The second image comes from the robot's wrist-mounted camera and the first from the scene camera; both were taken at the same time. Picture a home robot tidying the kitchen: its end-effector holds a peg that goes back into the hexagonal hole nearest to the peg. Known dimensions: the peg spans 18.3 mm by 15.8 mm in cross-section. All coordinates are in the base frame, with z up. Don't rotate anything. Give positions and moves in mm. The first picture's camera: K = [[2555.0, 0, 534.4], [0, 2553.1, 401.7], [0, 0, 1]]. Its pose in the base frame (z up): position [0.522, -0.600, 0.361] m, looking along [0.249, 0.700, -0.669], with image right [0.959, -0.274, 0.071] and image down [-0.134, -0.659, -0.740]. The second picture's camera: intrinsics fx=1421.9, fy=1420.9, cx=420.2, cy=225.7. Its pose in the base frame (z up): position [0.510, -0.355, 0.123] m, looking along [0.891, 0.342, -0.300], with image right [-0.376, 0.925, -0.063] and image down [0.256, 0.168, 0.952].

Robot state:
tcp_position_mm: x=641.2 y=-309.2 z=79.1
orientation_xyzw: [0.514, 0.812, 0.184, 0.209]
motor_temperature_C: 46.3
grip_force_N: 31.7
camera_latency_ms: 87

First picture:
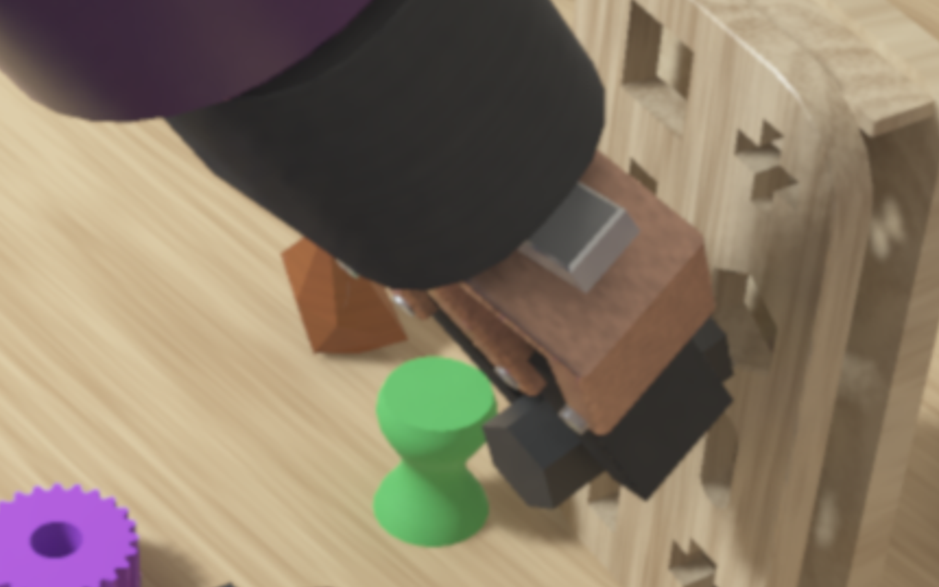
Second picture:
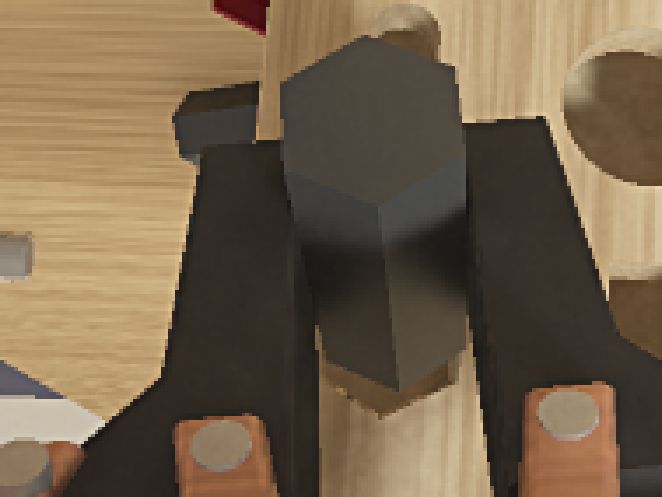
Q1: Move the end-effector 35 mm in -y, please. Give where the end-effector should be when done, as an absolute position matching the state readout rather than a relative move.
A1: x=641.2 y=-344.2 z=79.1
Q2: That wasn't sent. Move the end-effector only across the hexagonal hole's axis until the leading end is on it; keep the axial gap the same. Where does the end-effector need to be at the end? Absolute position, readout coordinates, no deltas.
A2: x=641.3 y=-309.6 z=78.8
